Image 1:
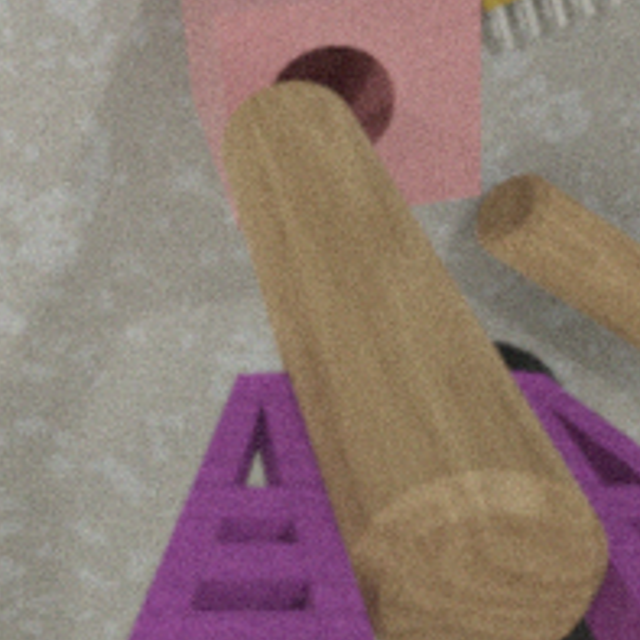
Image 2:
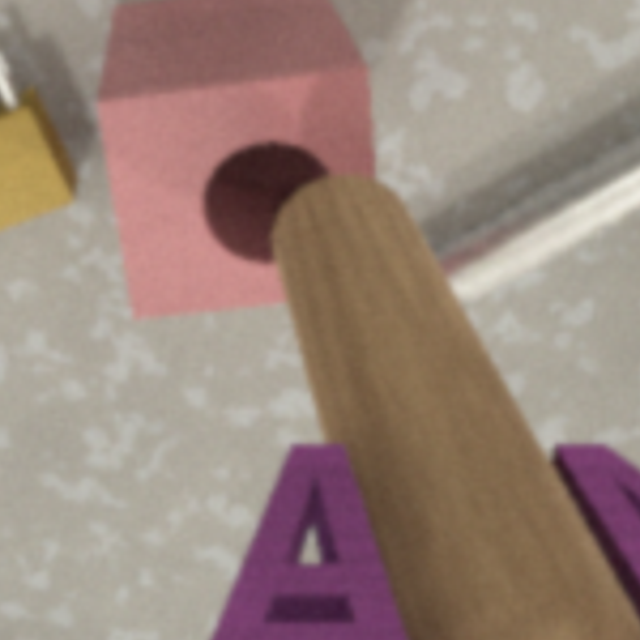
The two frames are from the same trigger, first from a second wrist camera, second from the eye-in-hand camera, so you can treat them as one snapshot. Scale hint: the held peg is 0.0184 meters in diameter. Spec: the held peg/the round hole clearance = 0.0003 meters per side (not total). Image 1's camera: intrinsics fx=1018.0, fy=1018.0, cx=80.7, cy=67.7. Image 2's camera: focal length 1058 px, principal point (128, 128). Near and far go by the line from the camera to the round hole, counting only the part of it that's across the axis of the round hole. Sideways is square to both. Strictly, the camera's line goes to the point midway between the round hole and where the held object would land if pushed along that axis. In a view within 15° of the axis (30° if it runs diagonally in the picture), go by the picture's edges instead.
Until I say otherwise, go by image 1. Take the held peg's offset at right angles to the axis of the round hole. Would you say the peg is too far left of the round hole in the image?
Yes
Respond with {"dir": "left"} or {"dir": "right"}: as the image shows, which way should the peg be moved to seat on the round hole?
{"dir": "right"}
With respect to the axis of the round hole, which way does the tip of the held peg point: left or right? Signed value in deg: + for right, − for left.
2
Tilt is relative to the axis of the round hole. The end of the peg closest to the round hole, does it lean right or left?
It leans right.
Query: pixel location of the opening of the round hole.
(330, 106)
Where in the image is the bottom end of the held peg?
(287, 138)
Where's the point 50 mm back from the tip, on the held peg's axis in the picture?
(391, 377)
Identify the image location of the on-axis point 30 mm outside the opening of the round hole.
(397, 209)
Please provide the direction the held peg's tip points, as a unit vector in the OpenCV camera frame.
[0.00, -0.37, 0.93]
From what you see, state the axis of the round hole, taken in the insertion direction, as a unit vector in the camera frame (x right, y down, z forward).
[-0.03, -0.36, 0.93]
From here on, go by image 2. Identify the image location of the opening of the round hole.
(269, 204)
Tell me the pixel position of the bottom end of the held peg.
(339, 232)
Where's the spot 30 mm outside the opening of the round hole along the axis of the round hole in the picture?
(293, 317)
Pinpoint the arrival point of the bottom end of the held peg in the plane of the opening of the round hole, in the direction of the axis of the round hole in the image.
(329, 201)
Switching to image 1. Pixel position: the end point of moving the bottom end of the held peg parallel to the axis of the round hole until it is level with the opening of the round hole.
(272, 110)
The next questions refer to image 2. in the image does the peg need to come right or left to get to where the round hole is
left
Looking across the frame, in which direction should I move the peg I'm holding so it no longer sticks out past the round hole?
To the left.
